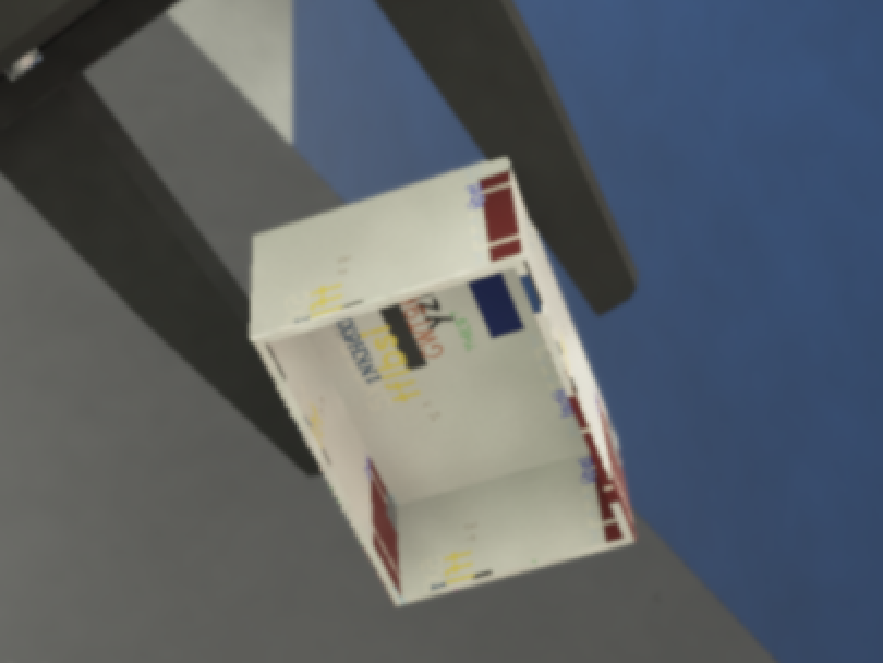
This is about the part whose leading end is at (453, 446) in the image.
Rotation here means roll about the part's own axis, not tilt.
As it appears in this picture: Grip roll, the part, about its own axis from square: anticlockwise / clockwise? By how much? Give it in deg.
Clockwise, 17°
